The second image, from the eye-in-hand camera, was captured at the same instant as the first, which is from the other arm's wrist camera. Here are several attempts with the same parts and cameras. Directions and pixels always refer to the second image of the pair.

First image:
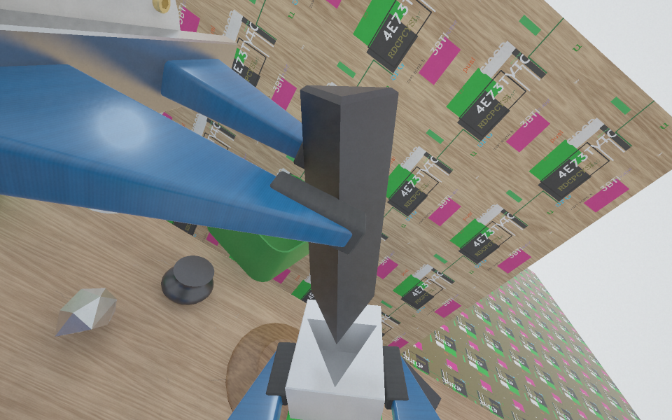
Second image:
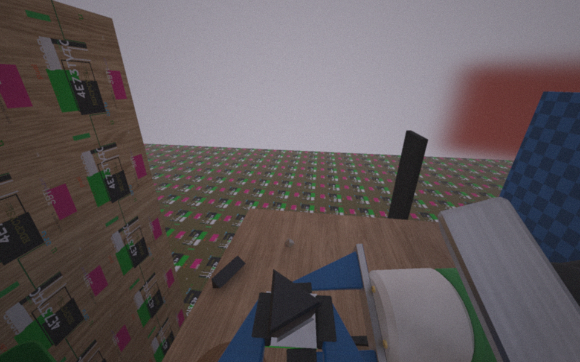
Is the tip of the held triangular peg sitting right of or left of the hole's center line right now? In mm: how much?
0.0 mm

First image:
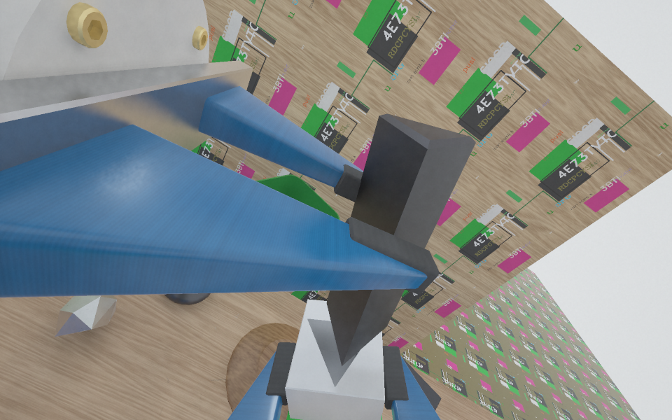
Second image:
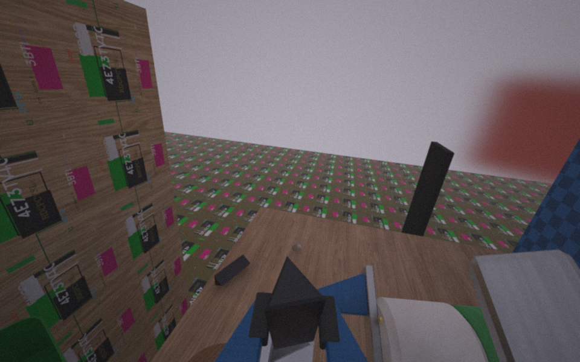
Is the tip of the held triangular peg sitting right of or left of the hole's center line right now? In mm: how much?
right, 4.8 mm
